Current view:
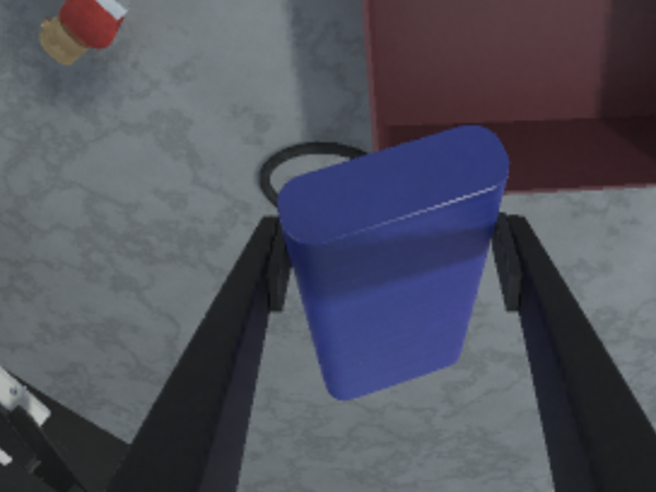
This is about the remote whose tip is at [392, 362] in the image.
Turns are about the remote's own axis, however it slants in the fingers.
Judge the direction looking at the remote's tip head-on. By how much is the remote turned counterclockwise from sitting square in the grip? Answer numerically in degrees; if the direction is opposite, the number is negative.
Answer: -20

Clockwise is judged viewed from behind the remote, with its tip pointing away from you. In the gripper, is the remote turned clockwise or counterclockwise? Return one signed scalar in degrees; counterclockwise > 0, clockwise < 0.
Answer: 20
